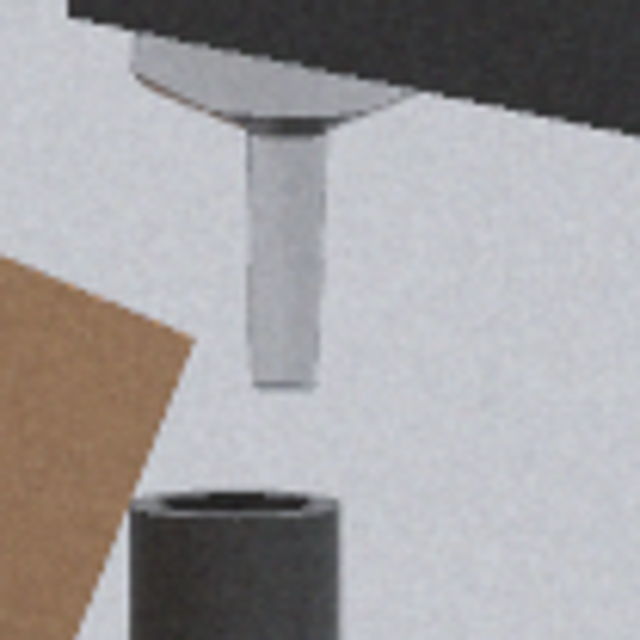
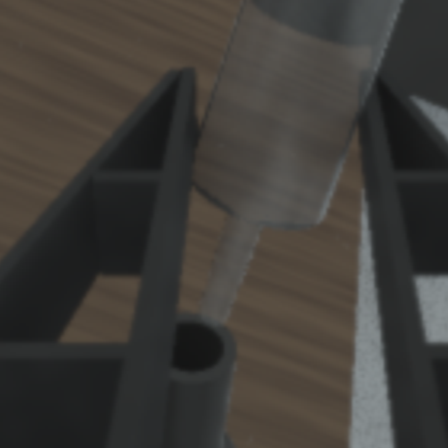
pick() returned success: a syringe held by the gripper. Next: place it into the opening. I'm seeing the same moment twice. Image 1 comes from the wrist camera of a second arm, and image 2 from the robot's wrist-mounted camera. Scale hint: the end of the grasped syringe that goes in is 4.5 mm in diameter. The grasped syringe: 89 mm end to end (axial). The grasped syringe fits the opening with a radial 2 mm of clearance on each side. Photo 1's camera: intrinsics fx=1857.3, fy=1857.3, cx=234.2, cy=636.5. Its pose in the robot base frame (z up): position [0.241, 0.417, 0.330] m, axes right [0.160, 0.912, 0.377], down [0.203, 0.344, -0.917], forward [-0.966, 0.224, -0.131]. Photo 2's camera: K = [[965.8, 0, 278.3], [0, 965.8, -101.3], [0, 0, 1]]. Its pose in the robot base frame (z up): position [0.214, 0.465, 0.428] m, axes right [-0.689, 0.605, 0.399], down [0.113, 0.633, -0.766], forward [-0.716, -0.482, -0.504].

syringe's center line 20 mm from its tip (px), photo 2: (264, 164)
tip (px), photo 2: (211, 315)
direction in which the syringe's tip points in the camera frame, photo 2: [-0.31, 0.94, 0.16]
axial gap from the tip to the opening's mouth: 6.2 mm
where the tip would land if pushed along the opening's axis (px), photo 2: (205, 358)
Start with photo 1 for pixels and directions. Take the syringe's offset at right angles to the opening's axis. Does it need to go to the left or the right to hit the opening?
left
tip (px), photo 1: (284, 386)
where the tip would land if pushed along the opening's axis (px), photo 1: (283, 501)
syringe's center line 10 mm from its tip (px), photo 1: (286, 201)
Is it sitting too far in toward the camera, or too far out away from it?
Too far out away from it
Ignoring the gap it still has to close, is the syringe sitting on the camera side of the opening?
No
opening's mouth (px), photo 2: (190, 345)
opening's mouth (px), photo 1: (235, 503)
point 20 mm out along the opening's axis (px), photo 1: (235, 120)
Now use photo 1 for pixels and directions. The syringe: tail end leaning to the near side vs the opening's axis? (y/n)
no
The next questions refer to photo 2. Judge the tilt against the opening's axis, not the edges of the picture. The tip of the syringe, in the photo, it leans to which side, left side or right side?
left
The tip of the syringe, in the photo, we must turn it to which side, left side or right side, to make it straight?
right
